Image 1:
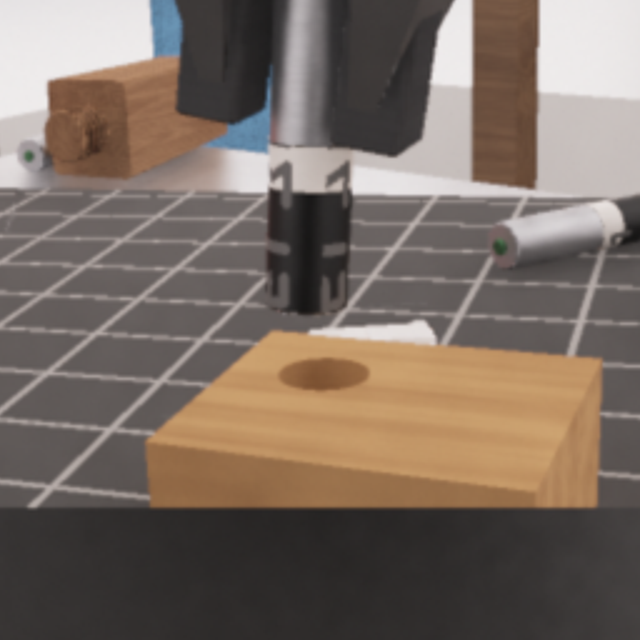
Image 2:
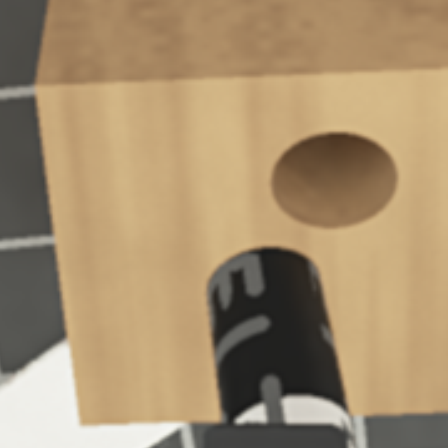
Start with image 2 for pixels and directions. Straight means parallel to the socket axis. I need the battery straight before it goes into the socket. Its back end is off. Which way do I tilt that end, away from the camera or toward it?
Toward the camera.
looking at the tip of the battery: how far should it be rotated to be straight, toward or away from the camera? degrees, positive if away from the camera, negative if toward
+2°
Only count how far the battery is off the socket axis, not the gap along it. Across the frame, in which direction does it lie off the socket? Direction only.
left
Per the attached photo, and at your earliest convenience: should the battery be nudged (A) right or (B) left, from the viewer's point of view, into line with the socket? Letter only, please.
A
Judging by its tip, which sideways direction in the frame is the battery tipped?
Left
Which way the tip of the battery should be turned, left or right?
It should be turned to the right.
